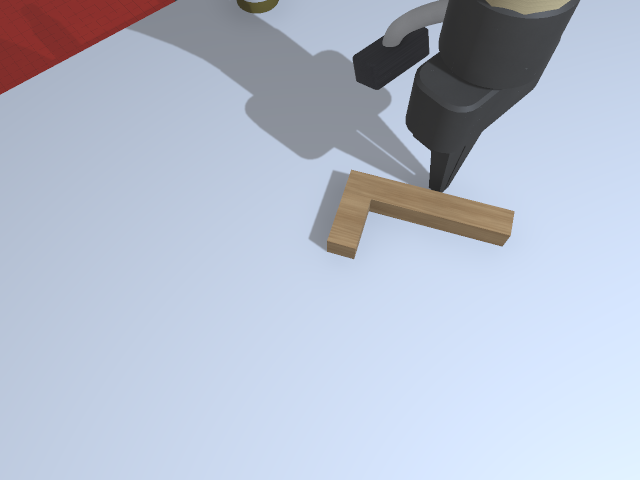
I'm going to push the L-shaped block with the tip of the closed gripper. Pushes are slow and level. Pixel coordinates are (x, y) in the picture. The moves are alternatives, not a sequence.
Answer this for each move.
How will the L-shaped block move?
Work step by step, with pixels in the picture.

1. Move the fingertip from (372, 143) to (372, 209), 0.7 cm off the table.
Center of mass: (406, 212)
Looking along the push, its line passes 3.1 cm right of the center of mass.
Pushing on the right turns it counterclockwise.
Answer: It slides, and turns counterclockwise by about 20° (seen from above).

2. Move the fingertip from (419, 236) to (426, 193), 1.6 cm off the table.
Center of mass: (406, 212)
Looking along the push, its line passes 1.4 cm right of the center of mass.
Pushing on the right turns it counterclockwise.
Answer: It slides, and turns counterclockwise by about 20° (seen from above).

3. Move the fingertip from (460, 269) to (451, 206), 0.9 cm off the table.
Center of mass: (406, 212)
Looking along the push, its line passes 4.2 cm right of the center of mass.
Pushing on the right turns it counterclockwise.
Answer: It slides, and turns counterclockwise by about 20° (seen from above).

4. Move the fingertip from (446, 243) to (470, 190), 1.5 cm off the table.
Center of mass: (406, 212)
Looking along the push, its line passes 4.3 cm right of the center of mass.
Pushing on the right turns it counterclockwise.
Answer: It slides, and turns counterclockwise by about 30° (seen from above).

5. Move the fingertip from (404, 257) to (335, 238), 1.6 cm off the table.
Center of mass: (406, 212)
Looking along the push, its line passes 4.7 cm left of the center of mass.
Pushing on the left turns it clockwise.
Answer: It slides, and turns clockwise by about 15° (seen from above).

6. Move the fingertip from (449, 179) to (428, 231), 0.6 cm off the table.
Center of mass: (406, 212)
Looking along the push, its line passes 2.5 cm left of the center of mass.
Pushing on the left turns it clockwise.
Answer: It slides, and turns clockwise by about 30° (seen from above).

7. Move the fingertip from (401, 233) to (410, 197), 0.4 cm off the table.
Center of mass: (406, 212)
The line of the push goes through the center of mass.
That leaves almost no lever to turn it.
Answer: It slides along with almost no turn.

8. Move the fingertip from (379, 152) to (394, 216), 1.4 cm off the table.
Center of mass: (406, 212)
Looking along the push, its line passes 1.2 cm right of the center of mass.
Pushing on the right turns it counterclockwise.
Answer: It slides, and turns counterclockwise by about 25° (seen from above).
